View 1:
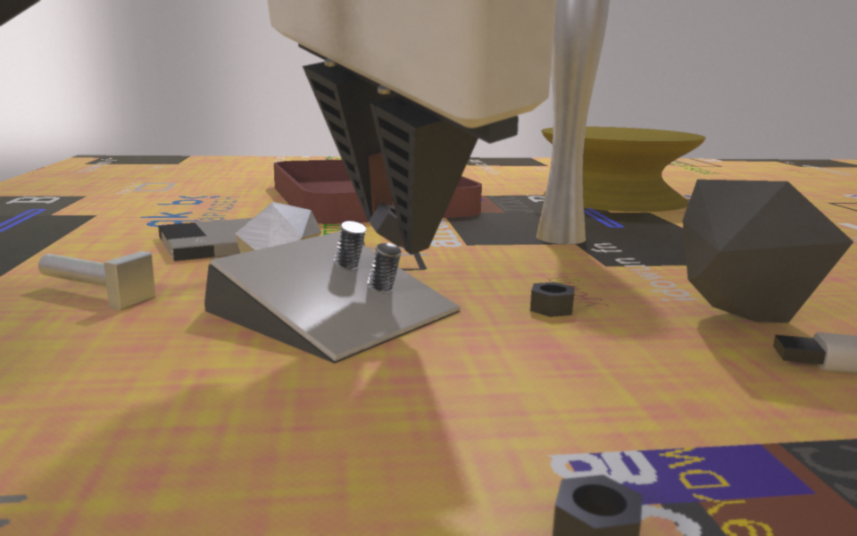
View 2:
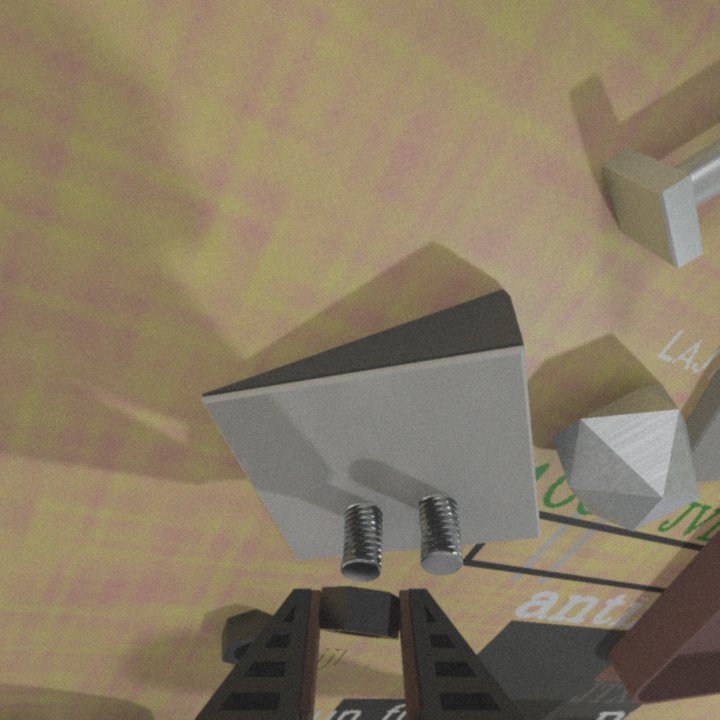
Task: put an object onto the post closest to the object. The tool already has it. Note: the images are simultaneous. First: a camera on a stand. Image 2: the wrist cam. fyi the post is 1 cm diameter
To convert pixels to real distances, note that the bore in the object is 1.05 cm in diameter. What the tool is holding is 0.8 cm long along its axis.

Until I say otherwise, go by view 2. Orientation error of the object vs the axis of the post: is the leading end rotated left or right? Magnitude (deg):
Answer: Right, 3.2 deg
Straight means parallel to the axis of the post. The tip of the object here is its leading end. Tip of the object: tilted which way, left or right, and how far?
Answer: 3.2° to the right
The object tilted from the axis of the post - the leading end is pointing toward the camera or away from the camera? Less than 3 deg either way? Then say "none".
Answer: Toward
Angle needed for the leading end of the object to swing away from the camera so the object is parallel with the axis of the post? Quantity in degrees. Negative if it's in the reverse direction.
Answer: 20.9
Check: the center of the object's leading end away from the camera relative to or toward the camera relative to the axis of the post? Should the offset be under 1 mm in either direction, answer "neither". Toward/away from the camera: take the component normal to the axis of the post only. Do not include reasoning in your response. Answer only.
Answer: neither
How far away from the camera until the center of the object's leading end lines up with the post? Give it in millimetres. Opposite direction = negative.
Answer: 0.6
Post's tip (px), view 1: (389, 248)
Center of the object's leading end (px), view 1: (389, 235)
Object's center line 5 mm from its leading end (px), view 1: (397, 224)
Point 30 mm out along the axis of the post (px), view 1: (407, 173)
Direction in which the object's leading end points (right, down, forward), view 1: [-0.54, 0.81, 0.24]
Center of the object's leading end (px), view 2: (362, 592)
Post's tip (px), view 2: (360, 572)
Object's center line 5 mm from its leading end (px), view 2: (359, 616)
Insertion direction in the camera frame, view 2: [0.05, -0.64, 0.77]
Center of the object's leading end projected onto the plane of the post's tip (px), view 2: (363, 571)
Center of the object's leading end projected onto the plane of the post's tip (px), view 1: (386, 248)
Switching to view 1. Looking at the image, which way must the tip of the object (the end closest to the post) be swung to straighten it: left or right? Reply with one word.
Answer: right
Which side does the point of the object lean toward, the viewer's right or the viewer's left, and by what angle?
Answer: The viewer's left, 18.7°
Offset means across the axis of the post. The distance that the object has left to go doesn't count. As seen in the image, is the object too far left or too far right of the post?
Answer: Too far left
